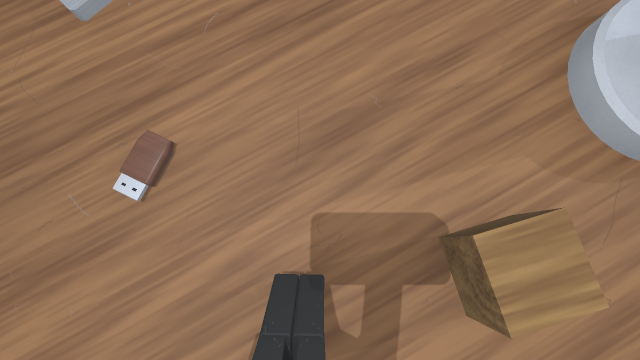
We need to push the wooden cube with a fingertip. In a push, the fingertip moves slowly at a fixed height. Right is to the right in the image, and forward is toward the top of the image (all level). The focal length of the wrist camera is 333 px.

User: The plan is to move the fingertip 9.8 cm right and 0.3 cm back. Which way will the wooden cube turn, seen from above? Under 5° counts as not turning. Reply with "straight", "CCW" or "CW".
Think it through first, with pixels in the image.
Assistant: The push goes from [299, 294] to [517, 300].
In the image, it goes mostly right.
The center of mass is at [511, 267]. Projected to the push's height, it's at [500, 265].
The push's line passes below the center of mass.
Pushing right, below the center of mass, turns it counterclockwise.
Answer: CCW
